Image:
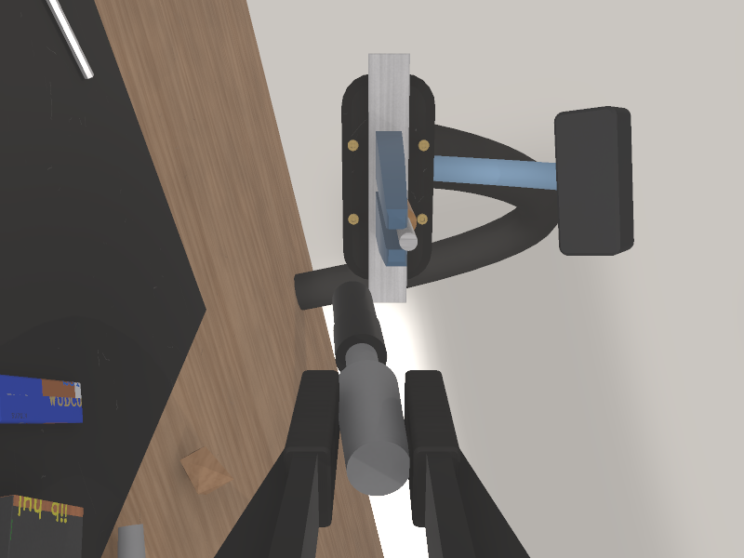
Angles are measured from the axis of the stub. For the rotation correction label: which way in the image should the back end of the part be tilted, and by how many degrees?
Left, 5°
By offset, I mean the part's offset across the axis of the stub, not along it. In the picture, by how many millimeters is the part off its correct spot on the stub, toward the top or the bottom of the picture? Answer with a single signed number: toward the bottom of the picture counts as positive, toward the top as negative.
+14.6 mm
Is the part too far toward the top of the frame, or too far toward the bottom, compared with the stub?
Too far toward the bottom
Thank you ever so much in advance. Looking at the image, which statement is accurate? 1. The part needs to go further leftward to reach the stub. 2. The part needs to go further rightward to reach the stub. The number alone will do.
2
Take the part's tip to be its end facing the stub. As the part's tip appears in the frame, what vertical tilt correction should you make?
Tip tilted down
